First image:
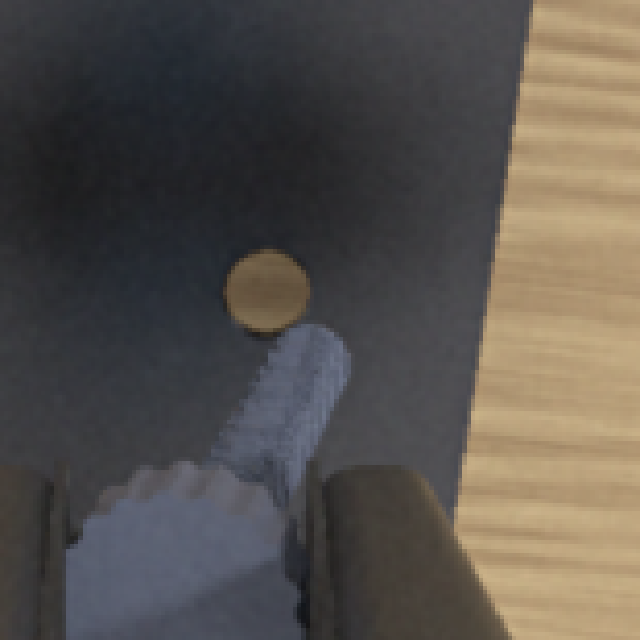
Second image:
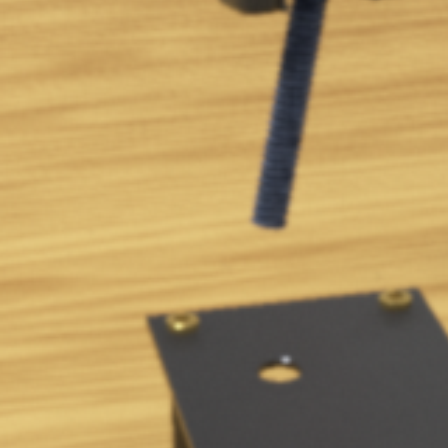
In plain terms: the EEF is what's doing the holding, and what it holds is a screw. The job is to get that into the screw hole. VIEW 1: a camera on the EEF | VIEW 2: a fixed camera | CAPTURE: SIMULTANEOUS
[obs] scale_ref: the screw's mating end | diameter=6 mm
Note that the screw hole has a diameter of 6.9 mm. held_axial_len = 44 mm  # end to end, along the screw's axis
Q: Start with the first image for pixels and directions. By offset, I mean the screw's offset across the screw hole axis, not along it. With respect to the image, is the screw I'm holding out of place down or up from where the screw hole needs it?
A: up
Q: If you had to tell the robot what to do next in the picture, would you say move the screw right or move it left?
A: I'd say move it left.
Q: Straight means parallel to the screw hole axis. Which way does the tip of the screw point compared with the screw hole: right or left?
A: Right
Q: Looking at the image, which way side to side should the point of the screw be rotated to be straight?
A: Left
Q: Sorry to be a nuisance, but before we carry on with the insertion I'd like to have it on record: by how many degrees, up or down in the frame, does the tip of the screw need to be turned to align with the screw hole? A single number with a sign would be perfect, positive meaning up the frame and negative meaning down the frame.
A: -5°
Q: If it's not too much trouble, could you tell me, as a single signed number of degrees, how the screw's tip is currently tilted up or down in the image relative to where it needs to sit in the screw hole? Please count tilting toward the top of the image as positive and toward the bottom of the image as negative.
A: +5°
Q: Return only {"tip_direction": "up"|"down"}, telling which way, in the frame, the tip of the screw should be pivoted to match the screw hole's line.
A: {"tip_direction": "down"}
